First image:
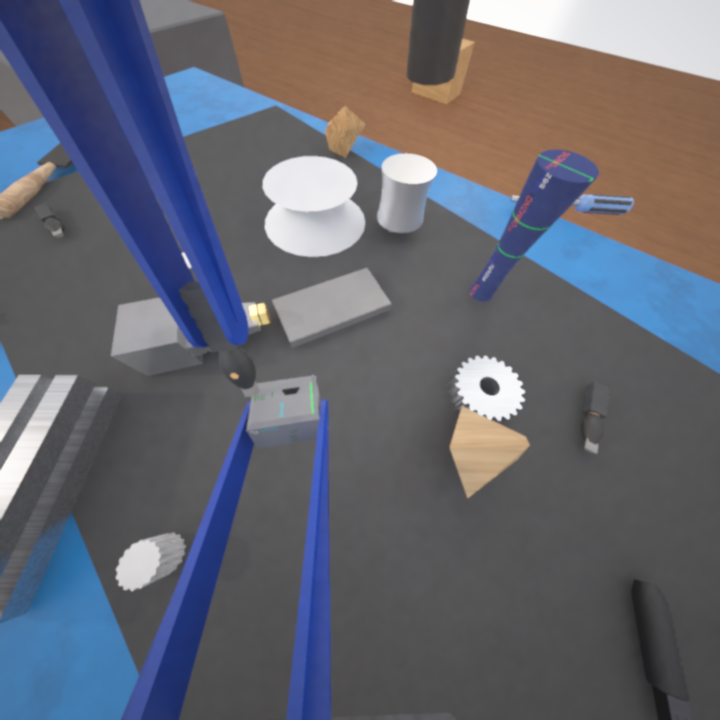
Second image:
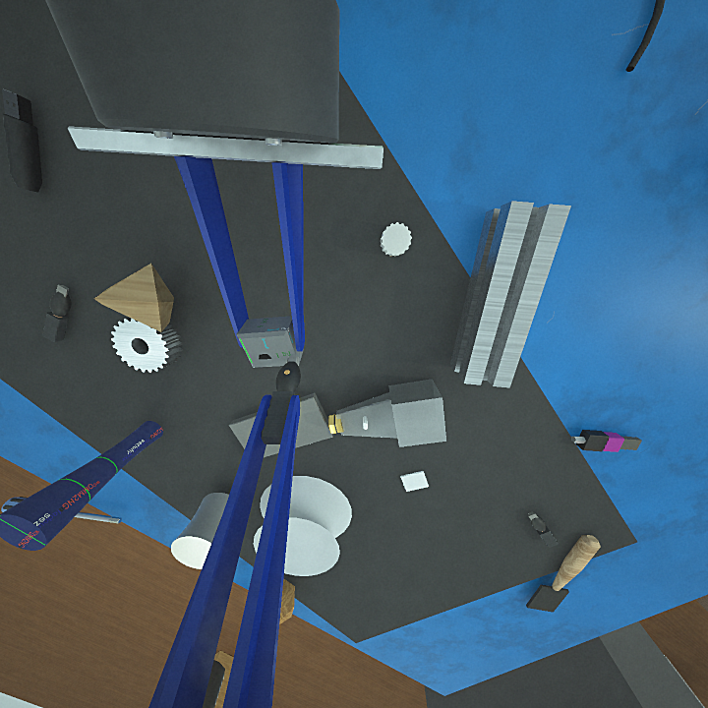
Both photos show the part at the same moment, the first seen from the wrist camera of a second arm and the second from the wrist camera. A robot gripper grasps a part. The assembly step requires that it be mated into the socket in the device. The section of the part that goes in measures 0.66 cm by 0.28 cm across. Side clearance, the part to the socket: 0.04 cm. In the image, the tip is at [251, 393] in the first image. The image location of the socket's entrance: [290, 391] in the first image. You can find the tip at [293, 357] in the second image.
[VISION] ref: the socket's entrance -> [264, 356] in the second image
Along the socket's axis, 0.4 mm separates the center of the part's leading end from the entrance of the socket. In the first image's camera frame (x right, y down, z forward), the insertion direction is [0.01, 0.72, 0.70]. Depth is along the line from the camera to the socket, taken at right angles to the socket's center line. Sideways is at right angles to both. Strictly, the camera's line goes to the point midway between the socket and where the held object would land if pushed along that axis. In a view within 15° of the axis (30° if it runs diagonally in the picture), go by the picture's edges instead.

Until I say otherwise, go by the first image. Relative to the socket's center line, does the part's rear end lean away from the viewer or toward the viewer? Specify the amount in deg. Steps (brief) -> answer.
If it were straight, the part would be seen about 44° from end-on
It's seen about 49° from end-on
Its rear end leans 49 - 44 = 5° away from the viewer, so its tip points toward the viewer
=> 5 deg away

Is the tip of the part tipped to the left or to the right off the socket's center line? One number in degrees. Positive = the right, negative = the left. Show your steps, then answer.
Tip at [251, 393]
30 mm back along its center line: [222, 333]
If it were straight, that would be at [223, 337]
The difference has a component of 0.3 px to the left
At about 3.31 px/mm, that's 0.3 / 3.31 = 0.1 mm
Its rear end leans asin(0.1 / 30) = 0° that way
=> 0

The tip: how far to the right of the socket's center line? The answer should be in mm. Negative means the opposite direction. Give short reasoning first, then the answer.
Tip at [251, 393], socket at [290, 391]
Gap along the axis ≈ 0.4 mm
Pushed straight in, it lands at [251, 394]
Its miss has a component of 37.7 px to the left
Scale that way ≈ 2.57 px/mm
Offset = 37.7 / 2.57 = 14.7 mm
=> -14.7

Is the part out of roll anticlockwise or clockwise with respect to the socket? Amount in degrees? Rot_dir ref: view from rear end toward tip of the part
8 deg clockwise
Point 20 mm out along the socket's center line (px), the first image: [280, 356]
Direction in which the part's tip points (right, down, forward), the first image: [0.06, 0.77, 0.64]
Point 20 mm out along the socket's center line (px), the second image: [251, 383]
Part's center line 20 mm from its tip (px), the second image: [286, 387]
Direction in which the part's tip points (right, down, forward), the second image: [-0.01, -0.70, 0.71]
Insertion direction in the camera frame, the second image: [0.04, -0.64, 0.77]
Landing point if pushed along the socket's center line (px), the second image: [293, 356]
